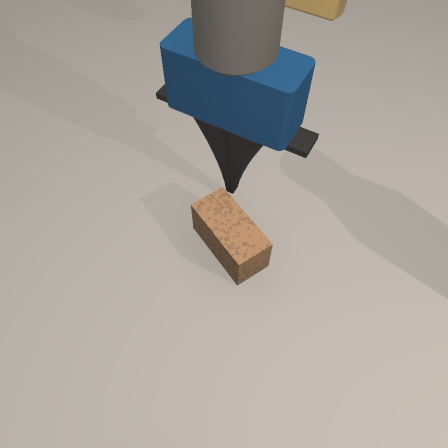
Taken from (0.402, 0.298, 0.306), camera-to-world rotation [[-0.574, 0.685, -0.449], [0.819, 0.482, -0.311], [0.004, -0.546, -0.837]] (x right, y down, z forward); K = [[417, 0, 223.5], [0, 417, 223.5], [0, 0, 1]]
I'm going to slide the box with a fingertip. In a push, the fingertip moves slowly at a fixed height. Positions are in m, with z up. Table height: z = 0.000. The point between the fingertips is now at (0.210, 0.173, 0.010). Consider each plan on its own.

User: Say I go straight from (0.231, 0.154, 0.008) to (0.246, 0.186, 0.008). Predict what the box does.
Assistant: It slides along with almost no turn.

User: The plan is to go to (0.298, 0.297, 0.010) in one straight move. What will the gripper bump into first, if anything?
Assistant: The box

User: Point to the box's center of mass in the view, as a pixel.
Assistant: (230, 235)

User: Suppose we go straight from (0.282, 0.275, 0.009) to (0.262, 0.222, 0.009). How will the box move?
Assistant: It slides along with almost no turn.

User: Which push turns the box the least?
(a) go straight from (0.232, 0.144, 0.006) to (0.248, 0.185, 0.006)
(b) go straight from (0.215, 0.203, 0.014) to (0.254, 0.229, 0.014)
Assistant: (a)

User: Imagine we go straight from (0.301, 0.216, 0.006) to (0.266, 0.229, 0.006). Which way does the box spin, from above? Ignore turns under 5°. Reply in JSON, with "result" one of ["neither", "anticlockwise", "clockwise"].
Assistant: {"result": "anticlockwise"}
